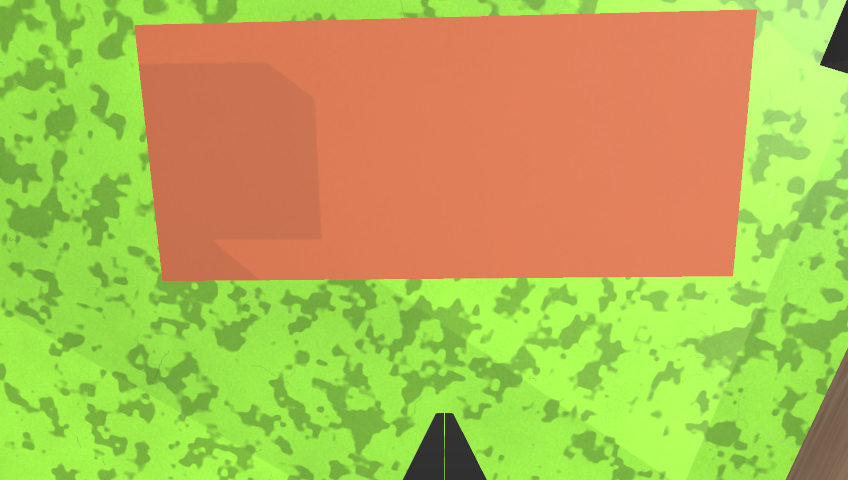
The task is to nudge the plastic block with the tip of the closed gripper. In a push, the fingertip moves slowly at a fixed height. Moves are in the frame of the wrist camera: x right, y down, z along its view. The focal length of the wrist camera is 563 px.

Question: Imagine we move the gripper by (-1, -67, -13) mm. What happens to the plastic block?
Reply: It slides along with almost no turn.
